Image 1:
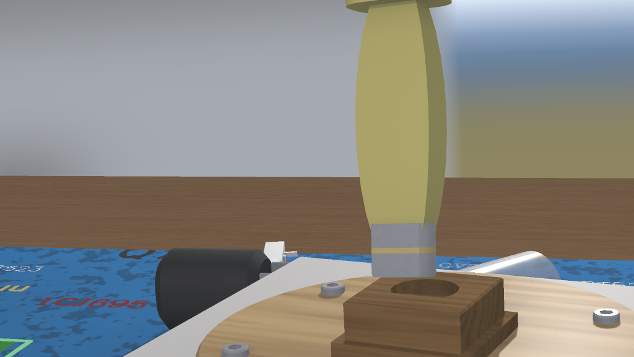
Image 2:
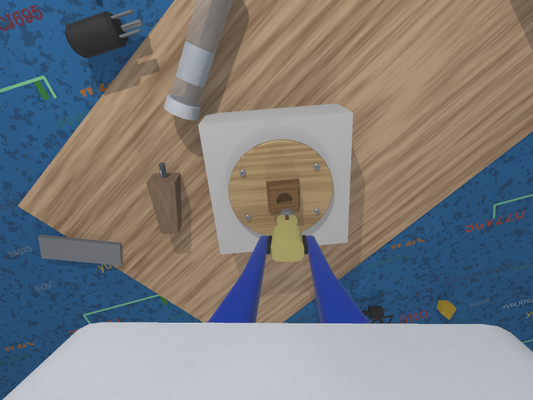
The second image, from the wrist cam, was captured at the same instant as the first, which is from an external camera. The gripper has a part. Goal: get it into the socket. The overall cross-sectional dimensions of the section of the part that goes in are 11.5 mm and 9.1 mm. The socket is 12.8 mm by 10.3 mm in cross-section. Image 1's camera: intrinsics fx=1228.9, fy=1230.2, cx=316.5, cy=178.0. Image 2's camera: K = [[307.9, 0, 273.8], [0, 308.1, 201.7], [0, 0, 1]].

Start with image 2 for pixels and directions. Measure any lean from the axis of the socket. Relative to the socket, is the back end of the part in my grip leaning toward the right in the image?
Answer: No
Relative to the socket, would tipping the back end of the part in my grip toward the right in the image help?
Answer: Yes
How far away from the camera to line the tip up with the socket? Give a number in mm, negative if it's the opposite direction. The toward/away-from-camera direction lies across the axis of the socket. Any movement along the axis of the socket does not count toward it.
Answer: -11
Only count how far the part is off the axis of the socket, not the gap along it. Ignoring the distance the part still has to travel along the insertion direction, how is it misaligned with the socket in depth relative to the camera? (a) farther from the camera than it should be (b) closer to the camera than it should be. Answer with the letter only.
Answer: a
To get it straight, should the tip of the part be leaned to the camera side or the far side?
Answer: Lean it 14.5° to the camera side.
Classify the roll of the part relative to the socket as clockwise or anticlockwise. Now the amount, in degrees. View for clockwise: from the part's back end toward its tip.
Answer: Clockwise, 3.0°
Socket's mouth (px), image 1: (424, 289)
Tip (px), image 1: (404, 276)
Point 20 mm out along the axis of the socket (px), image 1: (420, 185)
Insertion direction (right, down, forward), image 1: [0.06, 0.98, 0.21]
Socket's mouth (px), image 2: (284, 200)
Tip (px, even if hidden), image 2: (286, 215)
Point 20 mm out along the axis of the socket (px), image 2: (286, 211)
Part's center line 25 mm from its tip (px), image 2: (286, 223)
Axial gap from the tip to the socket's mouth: 6 mm
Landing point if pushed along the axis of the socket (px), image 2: (286, 212)
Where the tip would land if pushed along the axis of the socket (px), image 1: (405, 307)
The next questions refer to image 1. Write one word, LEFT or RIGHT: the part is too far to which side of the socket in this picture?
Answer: LEFT
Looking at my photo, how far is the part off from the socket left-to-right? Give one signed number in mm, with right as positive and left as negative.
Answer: -4 mm
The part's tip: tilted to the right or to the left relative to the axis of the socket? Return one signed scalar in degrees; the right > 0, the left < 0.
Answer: -1.2
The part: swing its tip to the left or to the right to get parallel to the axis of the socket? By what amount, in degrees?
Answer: Right, 1.2°
